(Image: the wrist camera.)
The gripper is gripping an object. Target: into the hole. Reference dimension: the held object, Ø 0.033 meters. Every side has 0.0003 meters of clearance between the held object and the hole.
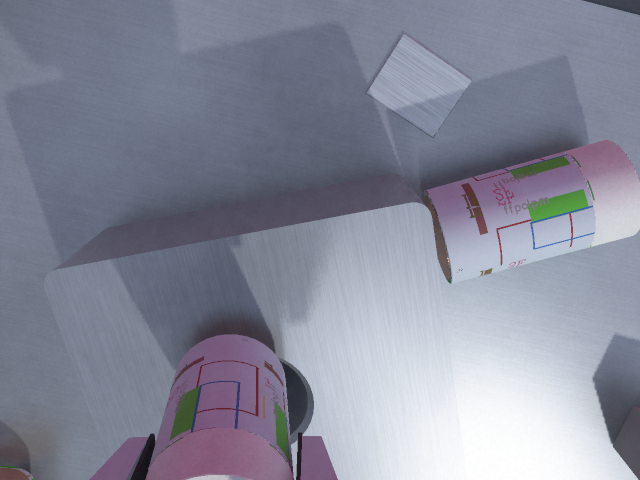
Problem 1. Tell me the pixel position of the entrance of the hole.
x=255, y=405
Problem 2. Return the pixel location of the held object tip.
x=230, y=383
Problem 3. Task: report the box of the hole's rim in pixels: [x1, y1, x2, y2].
[202, 358, 307, 449]
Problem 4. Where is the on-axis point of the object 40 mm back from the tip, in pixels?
x=221, y=473
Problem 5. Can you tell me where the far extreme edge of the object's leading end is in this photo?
x=221, y=430
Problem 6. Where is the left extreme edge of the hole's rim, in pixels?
x=203, y=395
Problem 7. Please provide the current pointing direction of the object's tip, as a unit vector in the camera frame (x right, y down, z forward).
[-0.09, -0.30, 0.95]
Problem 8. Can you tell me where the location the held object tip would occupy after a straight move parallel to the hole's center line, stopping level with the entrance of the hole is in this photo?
x=233, y=371
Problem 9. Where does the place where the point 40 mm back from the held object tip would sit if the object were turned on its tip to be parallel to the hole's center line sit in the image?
x=206, y=475
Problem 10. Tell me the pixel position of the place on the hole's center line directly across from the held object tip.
x=252, y=418
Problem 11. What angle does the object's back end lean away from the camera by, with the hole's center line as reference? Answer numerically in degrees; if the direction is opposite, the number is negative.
-2
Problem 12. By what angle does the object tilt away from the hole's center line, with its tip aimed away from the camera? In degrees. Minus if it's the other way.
2
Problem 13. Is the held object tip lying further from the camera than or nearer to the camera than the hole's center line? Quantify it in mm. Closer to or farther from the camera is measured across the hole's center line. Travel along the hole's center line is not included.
Nearer, 10.6 mm
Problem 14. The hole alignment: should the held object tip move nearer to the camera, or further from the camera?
Further
